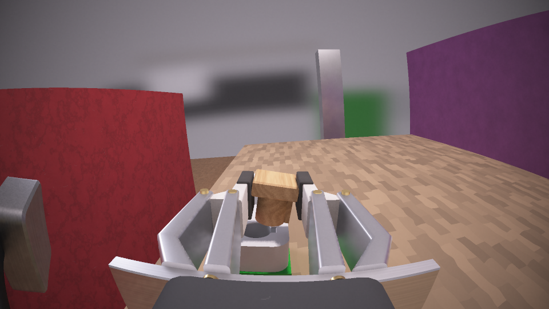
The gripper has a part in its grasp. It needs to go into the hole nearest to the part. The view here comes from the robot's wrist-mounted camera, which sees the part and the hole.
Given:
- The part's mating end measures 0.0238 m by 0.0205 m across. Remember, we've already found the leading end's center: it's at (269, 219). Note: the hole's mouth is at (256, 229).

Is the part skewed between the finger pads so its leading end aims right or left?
left
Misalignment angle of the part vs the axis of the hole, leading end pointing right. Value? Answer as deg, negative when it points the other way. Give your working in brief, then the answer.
Leading end at (269, 219)
30 mm back along its center line: (276, 179)
If it were straight, that would be at (269, 178)
The difference has a component of 6.5 px right
At about 1.51 px/mm, that's 6.5 / 1.51 = 4.3 mm
Its back end leans asin(4.3 / 30) = 8° that way, so its leading end points left
So: -8
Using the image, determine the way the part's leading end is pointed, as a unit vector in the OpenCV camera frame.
[-0.15, 0.97, 0.21]
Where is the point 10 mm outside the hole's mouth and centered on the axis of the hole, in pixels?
(255, 217)
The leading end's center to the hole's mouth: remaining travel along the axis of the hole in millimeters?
8.9 mm
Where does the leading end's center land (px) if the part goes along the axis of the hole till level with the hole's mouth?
(269, 229)
